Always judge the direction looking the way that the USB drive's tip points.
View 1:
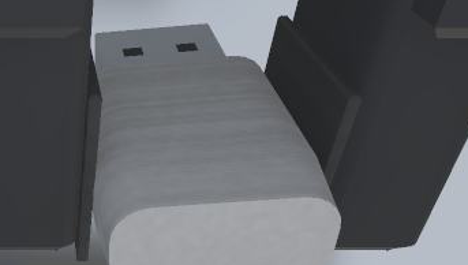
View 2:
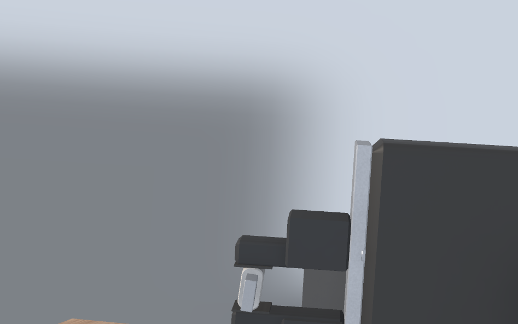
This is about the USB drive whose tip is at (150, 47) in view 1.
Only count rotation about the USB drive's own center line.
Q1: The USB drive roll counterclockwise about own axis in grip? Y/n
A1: Yes
